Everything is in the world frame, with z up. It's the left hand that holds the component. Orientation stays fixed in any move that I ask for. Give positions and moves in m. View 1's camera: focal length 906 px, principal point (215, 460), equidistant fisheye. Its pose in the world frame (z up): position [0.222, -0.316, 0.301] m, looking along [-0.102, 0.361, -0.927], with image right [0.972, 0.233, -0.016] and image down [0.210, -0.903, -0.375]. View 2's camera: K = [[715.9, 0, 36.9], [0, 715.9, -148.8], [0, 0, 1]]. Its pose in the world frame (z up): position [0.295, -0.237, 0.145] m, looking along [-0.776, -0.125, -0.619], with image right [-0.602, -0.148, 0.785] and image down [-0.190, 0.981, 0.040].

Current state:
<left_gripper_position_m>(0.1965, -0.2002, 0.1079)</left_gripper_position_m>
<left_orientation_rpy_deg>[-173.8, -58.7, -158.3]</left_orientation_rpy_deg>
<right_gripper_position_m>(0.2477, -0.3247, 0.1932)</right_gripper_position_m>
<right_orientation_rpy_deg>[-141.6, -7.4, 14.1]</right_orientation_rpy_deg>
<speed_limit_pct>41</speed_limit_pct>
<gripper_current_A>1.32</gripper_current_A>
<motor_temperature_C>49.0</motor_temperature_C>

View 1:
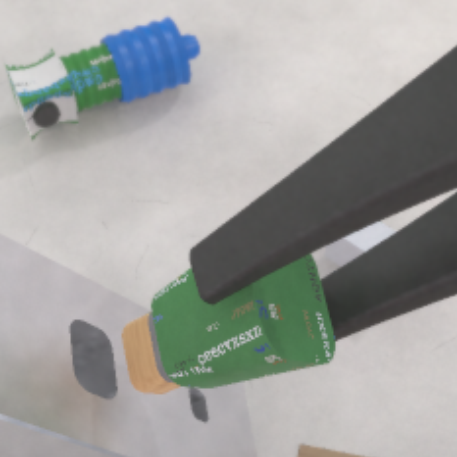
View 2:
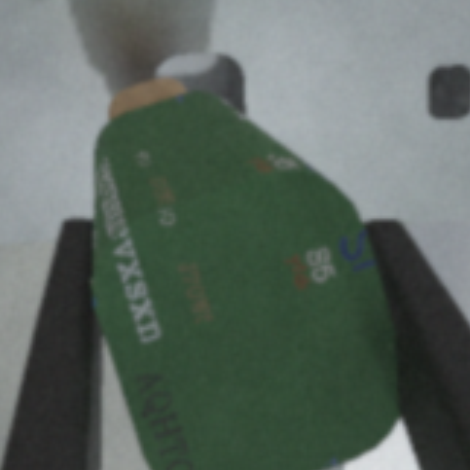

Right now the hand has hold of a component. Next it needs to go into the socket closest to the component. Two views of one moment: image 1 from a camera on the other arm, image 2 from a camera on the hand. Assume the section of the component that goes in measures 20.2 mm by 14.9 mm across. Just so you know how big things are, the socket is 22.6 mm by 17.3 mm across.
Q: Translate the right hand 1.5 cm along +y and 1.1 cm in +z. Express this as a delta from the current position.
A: (0.0000, 0.0150, 0.0110)
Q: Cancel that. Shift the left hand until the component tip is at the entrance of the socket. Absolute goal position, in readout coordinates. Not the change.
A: (0.1835, -0.2042, 0.1102)
